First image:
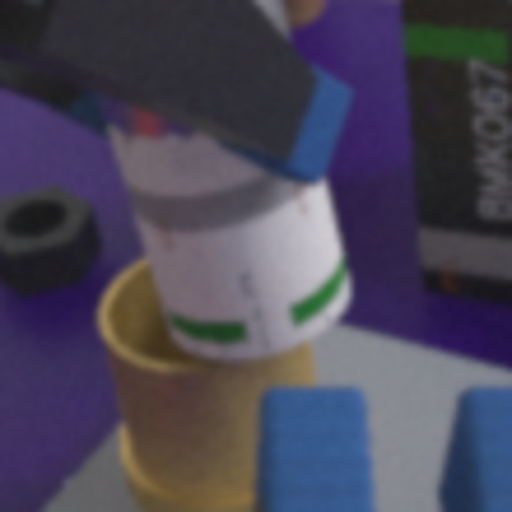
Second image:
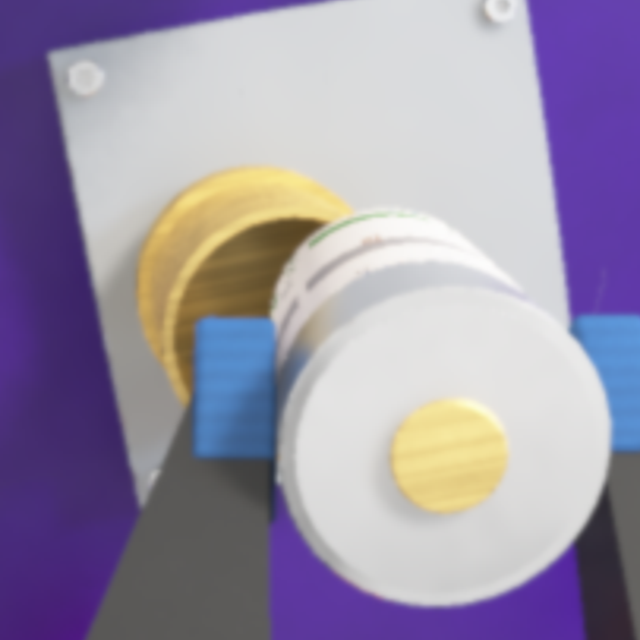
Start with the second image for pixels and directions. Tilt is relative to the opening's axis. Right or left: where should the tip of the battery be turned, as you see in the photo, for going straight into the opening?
left
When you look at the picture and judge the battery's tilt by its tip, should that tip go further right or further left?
The tip should go further left.
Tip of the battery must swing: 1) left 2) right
1
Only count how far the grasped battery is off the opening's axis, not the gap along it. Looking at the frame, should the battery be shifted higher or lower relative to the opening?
Lower
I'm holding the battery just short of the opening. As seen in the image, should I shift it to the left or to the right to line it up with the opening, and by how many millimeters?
To the left, 12.9 mm
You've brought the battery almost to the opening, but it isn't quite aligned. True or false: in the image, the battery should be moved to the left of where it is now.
True
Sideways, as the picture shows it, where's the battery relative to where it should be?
Too far right
